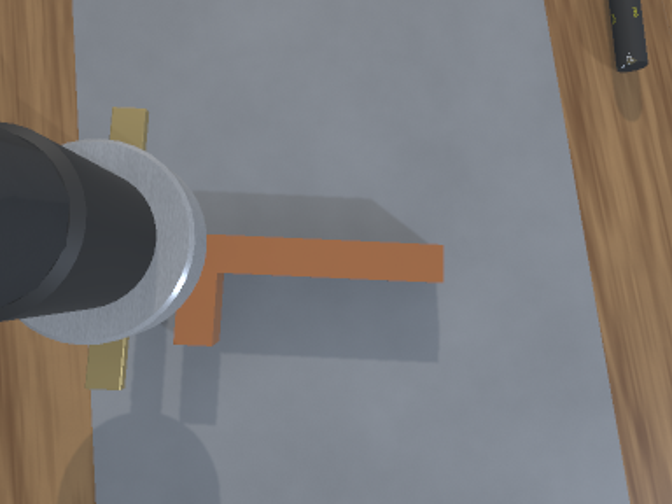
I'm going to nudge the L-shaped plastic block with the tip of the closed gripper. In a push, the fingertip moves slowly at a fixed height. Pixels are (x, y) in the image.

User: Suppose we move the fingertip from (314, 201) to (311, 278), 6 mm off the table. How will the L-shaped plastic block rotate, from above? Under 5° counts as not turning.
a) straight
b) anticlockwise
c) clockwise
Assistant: c
